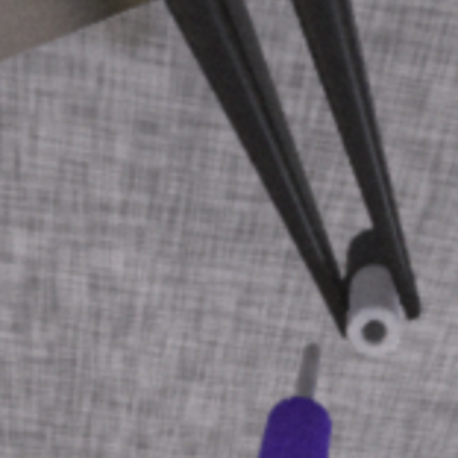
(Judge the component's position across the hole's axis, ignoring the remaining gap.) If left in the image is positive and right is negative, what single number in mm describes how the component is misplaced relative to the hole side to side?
+10.4 mm
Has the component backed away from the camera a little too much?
Yes
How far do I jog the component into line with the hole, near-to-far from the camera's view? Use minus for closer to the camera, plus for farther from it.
-2.9 mm
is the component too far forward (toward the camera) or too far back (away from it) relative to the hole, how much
too far back, 2.9 mm
